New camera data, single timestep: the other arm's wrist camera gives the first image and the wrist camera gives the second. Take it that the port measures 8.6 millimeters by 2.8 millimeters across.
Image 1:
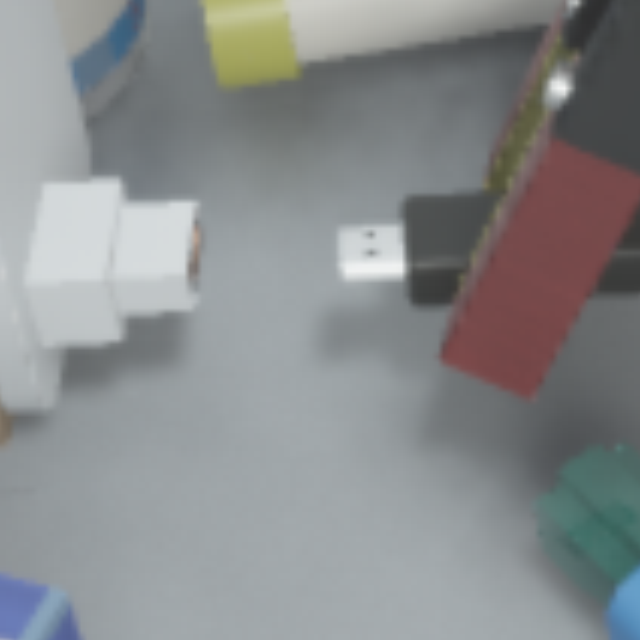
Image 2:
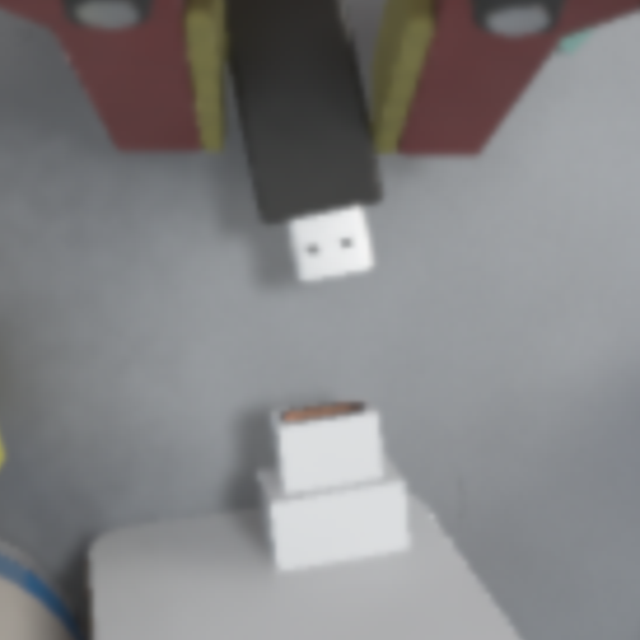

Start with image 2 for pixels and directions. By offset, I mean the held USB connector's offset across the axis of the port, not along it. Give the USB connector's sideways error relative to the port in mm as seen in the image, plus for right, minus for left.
+2.6 mm
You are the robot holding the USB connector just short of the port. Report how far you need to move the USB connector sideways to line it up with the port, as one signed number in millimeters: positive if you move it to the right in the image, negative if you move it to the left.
-2.6 mm
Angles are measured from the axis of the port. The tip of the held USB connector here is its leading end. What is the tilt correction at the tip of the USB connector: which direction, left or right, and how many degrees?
Left, 6°
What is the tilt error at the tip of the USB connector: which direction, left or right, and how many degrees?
Right, 6°
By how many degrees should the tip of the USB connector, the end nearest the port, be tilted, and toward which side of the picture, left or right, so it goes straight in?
6° to the left
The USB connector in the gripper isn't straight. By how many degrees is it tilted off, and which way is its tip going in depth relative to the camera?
4°, tip toward the camera
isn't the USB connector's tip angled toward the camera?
yes
